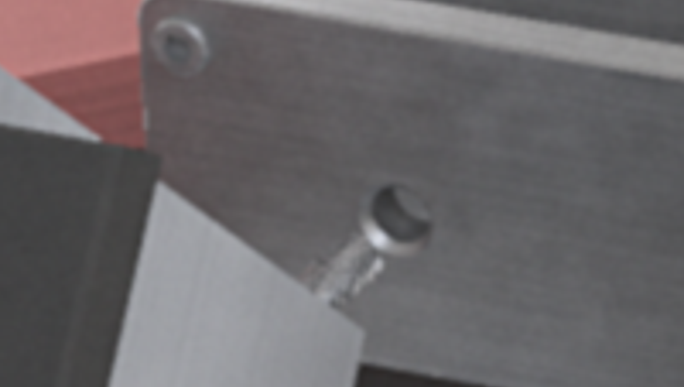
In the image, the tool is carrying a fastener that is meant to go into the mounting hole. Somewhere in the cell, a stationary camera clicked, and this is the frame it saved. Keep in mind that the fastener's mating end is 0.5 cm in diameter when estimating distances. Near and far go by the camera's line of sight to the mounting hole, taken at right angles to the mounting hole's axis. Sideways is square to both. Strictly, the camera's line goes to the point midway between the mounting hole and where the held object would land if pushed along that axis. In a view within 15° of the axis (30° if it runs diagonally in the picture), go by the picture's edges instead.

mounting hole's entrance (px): (395, 219)
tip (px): (361, 257)
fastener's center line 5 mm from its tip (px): (334, 278)
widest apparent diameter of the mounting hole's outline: 64 px
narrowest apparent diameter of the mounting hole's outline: 51 px
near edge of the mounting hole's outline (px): (414, 201)
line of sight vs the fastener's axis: 40 degrees
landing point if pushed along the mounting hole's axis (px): (400, 218)
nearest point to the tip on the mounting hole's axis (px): (356, 258)
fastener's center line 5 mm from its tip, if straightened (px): (337, 280)
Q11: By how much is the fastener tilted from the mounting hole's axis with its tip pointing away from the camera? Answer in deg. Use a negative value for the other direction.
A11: -1
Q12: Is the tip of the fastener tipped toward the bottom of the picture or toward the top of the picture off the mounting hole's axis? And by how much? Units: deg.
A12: 4 degrees down
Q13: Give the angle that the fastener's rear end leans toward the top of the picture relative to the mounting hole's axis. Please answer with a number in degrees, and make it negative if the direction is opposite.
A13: 4
